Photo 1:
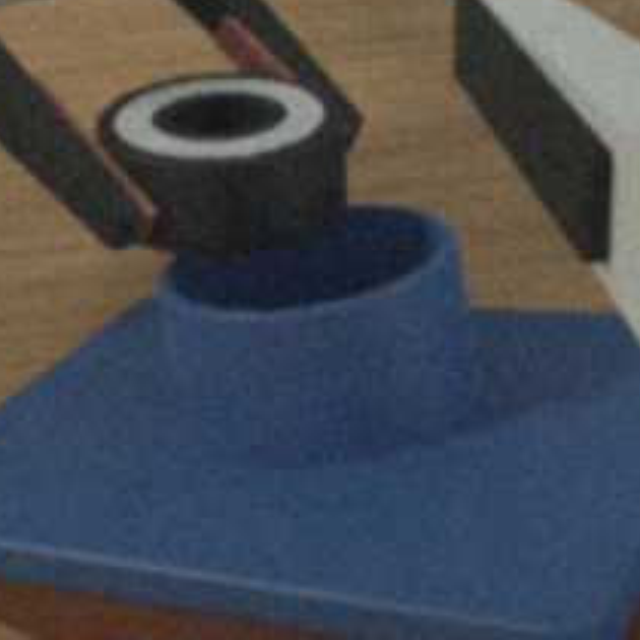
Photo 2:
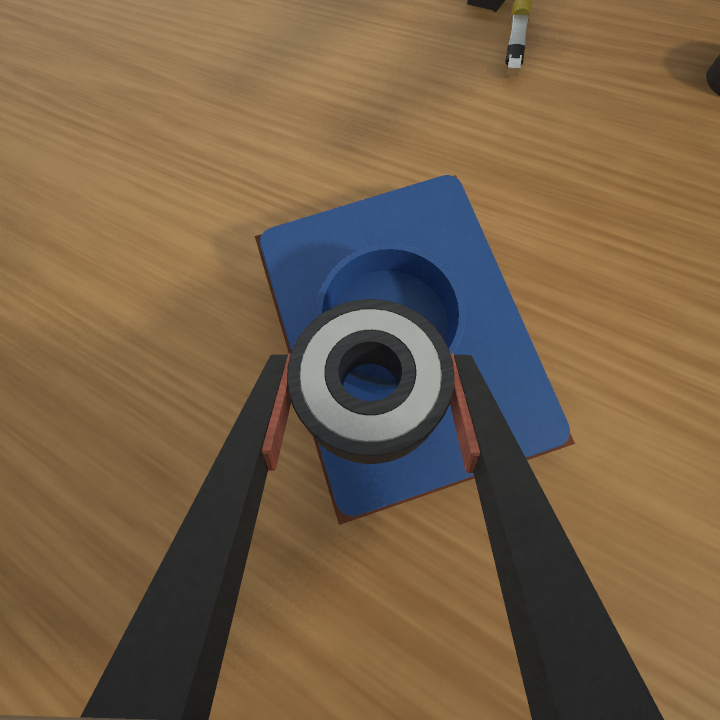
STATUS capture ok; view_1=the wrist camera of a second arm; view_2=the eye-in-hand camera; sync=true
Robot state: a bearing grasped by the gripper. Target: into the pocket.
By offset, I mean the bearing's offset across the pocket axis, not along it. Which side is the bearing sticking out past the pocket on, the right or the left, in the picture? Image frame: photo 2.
left

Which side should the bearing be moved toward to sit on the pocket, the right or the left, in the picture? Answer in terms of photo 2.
right

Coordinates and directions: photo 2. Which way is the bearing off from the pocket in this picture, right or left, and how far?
Left, 5.7 mm

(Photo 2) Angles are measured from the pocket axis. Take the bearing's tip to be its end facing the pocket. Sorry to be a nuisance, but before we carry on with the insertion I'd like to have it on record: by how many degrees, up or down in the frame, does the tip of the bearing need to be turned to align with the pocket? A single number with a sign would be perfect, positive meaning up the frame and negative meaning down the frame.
+10.2°

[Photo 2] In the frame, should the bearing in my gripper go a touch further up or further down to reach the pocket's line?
up

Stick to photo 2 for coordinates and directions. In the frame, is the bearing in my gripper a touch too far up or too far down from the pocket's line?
down
